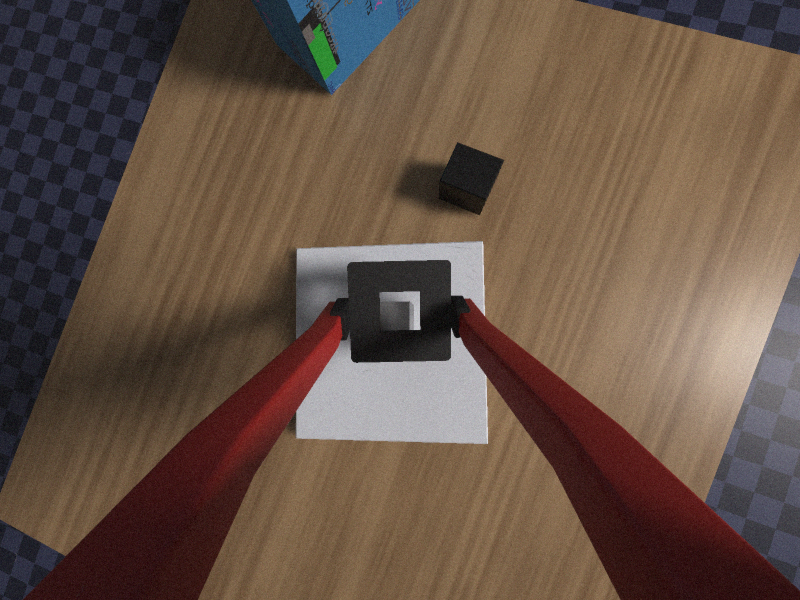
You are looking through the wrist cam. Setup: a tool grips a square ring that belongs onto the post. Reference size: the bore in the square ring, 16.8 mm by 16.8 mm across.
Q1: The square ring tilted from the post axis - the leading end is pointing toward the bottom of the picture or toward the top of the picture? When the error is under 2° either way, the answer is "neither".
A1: Up
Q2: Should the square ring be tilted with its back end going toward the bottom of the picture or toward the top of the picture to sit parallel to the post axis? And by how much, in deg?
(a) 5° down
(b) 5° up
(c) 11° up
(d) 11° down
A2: c
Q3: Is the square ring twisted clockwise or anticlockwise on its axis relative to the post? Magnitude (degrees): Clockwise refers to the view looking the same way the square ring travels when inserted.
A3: 0°
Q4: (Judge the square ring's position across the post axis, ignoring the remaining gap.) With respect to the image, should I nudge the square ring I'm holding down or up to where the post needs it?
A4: down
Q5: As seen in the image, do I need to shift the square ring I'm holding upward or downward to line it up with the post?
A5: downward
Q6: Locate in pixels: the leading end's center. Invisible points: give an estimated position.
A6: [400, 310]
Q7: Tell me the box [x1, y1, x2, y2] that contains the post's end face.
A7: [373, 301, 409, 338]
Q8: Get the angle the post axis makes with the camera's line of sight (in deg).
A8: 8°
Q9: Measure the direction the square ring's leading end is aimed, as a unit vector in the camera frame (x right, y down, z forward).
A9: [0.00, -0.14, 0.99]
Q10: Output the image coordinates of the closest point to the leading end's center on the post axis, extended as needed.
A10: [389, 319]
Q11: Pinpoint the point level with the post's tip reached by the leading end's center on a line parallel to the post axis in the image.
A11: [401, 311]
